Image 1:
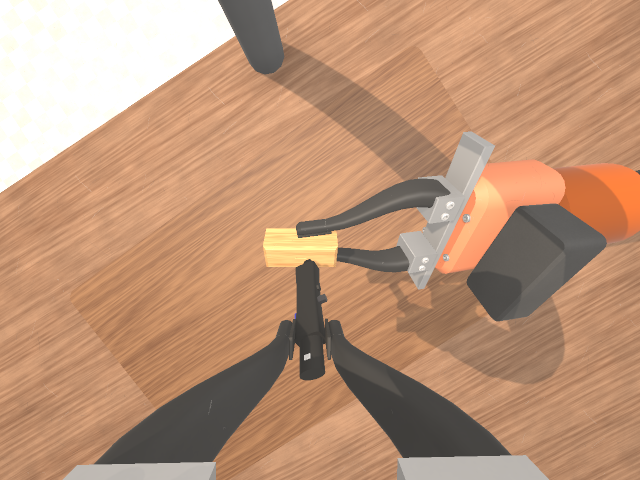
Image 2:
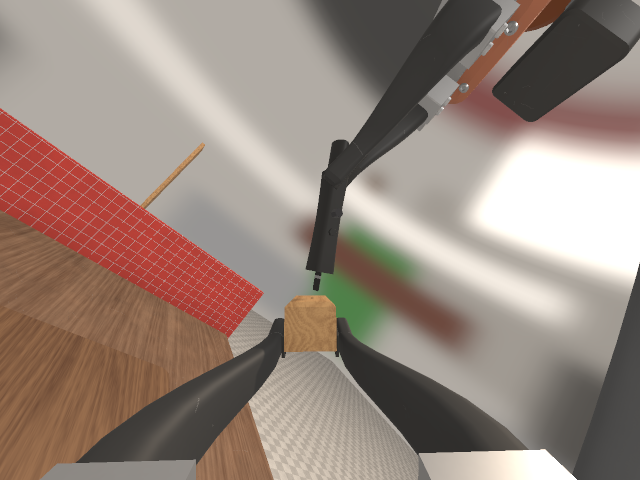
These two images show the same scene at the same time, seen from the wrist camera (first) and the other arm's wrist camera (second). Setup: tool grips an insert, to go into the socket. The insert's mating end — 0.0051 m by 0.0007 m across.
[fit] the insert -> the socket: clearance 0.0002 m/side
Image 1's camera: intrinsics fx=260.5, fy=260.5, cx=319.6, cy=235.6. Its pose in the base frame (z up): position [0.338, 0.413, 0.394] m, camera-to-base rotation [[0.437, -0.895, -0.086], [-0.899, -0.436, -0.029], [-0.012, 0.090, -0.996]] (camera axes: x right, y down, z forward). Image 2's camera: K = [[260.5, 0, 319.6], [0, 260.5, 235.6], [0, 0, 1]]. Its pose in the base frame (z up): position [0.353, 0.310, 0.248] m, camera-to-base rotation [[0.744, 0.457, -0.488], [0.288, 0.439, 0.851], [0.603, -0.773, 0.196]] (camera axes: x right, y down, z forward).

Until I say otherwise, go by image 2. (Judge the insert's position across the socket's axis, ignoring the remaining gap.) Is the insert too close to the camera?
Yes.
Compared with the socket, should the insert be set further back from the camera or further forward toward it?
Further back
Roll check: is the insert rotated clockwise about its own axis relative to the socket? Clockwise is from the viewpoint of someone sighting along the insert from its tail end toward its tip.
no
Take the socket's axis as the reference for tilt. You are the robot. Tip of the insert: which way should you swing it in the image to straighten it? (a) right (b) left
a
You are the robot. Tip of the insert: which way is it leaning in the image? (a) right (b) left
b
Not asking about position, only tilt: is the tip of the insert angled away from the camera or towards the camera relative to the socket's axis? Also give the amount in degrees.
3 degrees away
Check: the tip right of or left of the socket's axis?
right
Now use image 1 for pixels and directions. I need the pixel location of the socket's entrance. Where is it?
(300, 258)
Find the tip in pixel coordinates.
(306, 260)
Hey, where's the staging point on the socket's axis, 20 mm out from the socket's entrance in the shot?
(299, 287)
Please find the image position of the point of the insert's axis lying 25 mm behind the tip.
(308, 293)
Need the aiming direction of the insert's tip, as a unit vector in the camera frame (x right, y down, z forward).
[-0.07, -0.55, 0.84]
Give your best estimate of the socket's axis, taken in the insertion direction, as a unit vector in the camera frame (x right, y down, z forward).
[-0.02, -0.68, 0.73]
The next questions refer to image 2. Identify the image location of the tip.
(316, 290)
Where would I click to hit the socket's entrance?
(311, 298)
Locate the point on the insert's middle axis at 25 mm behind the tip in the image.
(325, 231)
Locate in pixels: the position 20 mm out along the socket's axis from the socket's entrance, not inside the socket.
(311, 250)
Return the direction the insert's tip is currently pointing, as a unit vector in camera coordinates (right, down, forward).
[-0.16, 0.98, -0.12]
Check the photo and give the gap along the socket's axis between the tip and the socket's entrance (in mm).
3.1
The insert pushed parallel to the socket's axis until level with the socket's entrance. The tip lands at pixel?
(316, 298)
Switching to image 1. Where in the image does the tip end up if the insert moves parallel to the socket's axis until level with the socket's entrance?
(307, 256)
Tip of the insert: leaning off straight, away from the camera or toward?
Away
